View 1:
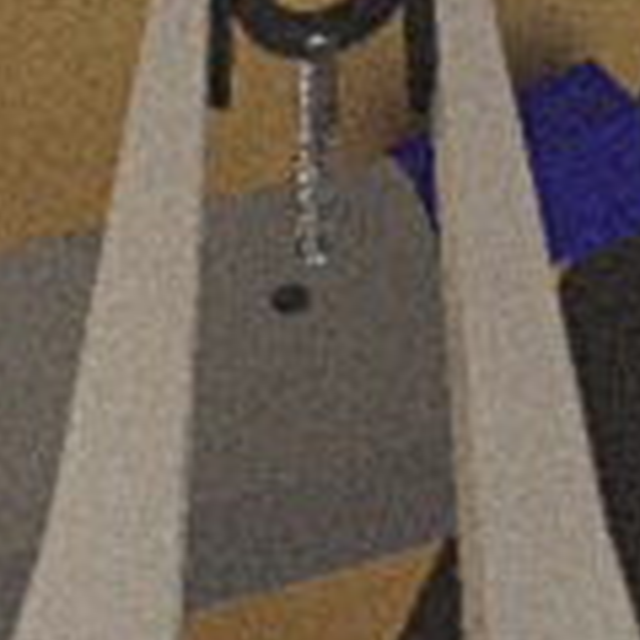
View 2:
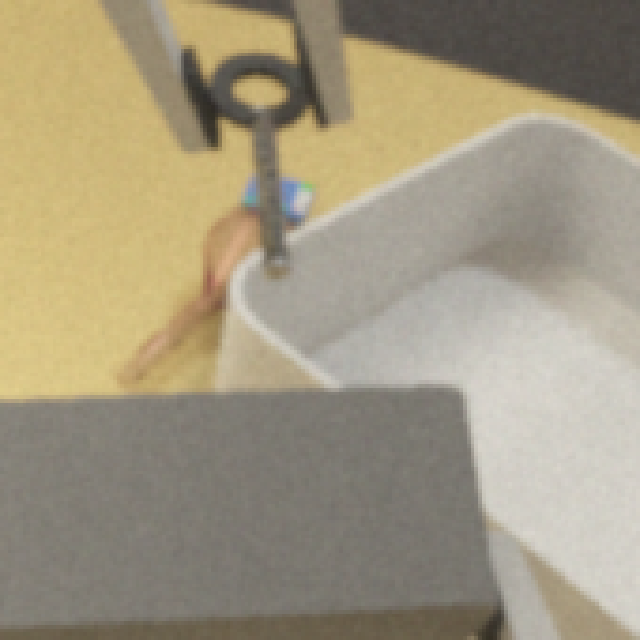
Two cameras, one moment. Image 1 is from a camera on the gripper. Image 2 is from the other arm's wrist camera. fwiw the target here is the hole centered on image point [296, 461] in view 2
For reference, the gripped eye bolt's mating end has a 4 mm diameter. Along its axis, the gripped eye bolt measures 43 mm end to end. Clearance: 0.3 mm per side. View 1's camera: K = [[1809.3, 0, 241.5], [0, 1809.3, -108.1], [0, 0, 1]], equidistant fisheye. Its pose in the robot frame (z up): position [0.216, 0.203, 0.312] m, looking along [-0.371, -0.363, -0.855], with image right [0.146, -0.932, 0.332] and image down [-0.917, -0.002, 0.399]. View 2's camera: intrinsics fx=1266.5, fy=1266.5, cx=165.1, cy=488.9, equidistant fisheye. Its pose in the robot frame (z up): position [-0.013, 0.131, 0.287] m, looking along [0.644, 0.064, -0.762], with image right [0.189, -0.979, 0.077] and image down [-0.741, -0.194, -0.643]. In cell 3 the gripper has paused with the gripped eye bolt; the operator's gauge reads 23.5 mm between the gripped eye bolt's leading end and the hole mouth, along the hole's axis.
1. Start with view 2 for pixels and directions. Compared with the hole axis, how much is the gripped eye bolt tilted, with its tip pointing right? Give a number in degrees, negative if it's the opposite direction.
-1

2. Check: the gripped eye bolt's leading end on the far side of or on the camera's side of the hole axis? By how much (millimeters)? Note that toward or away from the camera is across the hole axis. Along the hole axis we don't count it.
10.0 mm to the camera's side

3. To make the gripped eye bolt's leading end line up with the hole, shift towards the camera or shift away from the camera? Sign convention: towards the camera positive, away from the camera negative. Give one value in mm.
-10.0

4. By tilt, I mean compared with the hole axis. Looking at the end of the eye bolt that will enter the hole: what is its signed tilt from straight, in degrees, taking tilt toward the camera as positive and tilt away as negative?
6°

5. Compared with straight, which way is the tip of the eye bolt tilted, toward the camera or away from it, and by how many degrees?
Toward the camera, 6°
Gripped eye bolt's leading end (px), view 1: (310,248)
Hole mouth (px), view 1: (290,296)
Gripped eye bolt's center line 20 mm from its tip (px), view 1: (316,104)
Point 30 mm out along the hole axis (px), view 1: (294,129)
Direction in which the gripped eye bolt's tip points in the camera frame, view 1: [0.00, 0.79, 0.62]
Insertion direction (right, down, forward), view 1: [0.01, 0.72, 0.69]
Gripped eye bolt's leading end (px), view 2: (277,272)
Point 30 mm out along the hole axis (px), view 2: (274,270)
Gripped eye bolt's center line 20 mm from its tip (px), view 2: (266,163)
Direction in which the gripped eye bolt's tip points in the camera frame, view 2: [0.02, 0.89, -0.46]
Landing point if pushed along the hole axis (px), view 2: (295,430)
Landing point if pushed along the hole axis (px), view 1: (305,371)
